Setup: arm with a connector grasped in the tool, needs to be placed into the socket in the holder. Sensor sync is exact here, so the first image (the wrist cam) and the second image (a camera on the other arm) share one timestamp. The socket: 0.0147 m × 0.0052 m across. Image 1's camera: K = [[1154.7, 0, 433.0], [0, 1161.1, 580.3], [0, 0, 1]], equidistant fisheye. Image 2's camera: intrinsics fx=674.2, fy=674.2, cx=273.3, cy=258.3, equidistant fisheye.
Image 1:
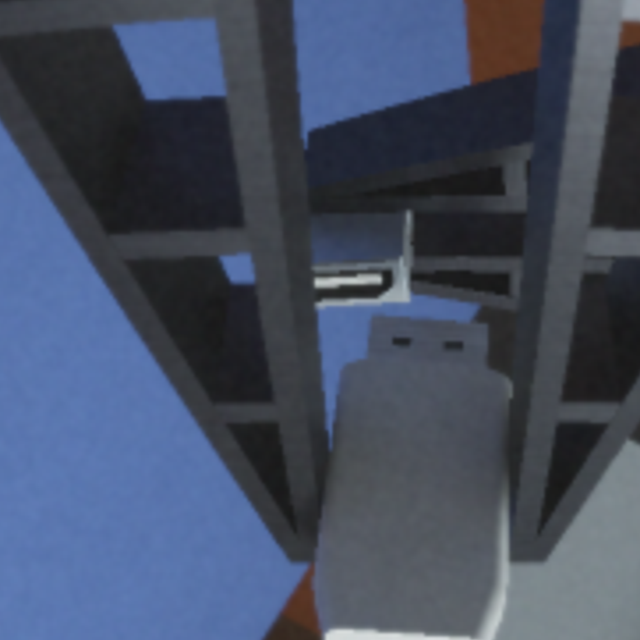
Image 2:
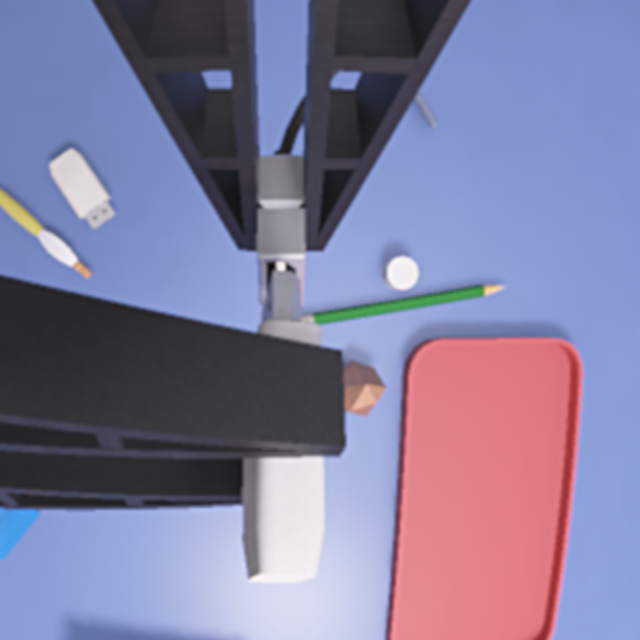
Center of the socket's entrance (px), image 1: [337, 286]
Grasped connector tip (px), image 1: [428, 330]
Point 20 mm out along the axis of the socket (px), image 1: [324, 407]
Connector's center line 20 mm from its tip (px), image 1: [418, 463]
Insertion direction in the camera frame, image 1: [0.02, -0.86, 0.51]
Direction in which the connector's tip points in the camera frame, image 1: [0.05, -0.86, 0.51]
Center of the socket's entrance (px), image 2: [281, 283]
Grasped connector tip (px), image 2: [281, 292]
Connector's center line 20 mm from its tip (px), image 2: [280, 416]
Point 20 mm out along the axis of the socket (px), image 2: [280, 389]
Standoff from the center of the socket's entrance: 8.5 mm
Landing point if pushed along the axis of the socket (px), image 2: [281, 246]
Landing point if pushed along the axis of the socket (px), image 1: [430, 280]
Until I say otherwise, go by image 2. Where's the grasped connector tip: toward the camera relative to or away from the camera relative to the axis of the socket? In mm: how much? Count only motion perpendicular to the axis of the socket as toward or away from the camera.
11.8 mm toward
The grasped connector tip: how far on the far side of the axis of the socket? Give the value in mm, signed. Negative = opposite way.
-11.8
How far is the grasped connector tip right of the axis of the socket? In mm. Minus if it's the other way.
0.1
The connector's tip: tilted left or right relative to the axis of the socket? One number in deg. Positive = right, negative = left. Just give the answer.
0
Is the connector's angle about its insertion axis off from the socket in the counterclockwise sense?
No.
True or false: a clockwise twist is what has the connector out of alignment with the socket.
True
